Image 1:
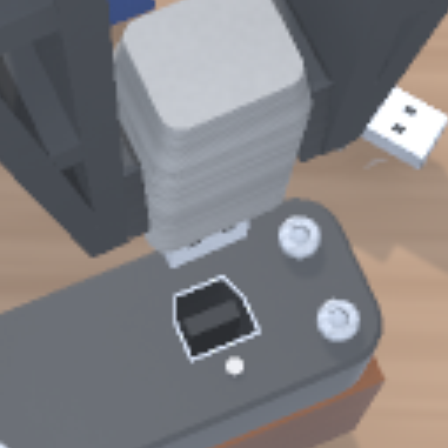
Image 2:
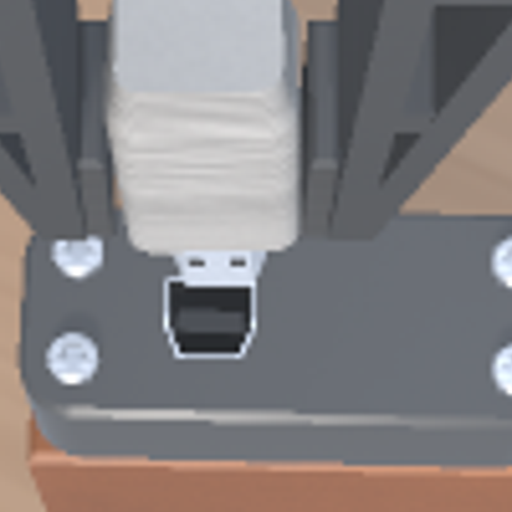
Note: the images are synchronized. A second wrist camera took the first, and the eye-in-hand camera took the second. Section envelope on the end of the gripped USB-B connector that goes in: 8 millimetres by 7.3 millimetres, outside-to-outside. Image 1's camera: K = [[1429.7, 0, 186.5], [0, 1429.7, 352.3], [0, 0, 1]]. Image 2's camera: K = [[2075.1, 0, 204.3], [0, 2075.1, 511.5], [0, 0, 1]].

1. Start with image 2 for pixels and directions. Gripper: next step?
Move the gripped USB-B connector 1 mm to the left and 3 mm further from the camera. Then slide it straight in.
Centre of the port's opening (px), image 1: (212, 316)
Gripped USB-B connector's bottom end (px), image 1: (192, 221)
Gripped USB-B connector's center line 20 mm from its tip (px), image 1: (202, 145)
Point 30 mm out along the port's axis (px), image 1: (219, 233)
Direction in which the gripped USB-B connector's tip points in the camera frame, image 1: [-0.03, 0.23, 0.97]
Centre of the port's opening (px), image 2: (210, 318)
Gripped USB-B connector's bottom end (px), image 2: (219, 246)
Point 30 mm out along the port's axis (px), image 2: (203, 201)
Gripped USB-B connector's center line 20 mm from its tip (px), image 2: (209, 145)
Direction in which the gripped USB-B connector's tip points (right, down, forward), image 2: [0.04, 0.26, 0.97]
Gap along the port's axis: 27 mm
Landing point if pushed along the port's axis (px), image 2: (224, 348)
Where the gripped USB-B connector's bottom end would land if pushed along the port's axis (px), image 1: (190, 298)
